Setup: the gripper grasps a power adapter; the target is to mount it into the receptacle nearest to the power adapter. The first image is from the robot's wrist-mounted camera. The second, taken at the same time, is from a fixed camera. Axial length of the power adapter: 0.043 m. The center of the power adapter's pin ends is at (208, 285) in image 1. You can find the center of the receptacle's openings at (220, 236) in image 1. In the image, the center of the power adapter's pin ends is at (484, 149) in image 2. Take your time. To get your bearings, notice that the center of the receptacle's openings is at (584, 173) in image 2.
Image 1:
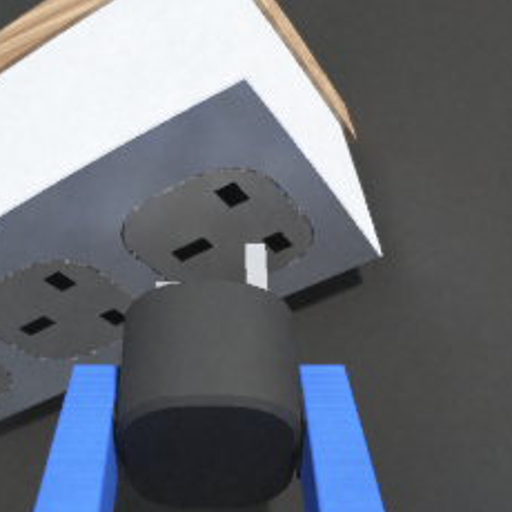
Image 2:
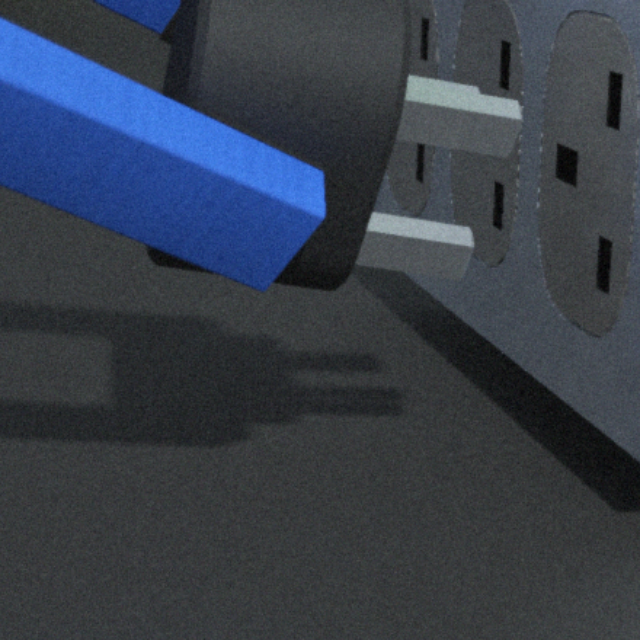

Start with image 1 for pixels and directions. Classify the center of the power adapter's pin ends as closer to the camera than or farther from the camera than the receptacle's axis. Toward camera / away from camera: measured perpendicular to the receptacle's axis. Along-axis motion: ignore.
closer

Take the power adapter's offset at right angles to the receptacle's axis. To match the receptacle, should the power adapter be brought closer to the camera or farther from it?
Farther

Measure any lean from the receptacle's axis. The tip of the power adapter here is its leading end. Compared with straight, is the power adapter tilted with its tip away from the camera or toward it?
It's tilted with its tip away from the camera.

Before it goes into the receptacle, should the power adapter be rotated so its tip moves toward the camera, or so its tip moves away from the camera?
It should be rotated so its tip moves toward the camera.

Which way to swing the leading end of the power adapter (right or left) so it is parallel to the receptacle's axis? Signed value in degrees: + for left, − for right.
7

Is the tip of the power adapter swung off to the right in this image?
Yes.

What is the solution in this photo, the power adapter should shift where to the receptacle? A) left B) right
B

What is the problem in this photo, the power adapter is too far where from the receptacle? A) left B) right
A

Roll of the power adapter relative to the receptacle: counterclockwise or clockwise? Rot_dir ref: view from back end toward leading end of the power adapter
clockwise
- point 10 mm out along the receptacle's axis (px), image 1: (226, 272)
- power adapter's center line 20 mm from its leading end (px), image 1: (208, 361)
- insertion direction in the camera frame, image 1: [-0.14, -0.89, 0.44]
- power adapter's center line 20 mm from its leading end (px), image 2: (343, 125)
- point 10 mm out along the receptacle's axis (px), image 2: (515, 173)
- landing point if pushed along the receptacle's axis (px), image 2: (577, 149)
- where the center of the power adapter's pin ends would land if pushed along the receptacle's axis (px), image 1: (200, 237)
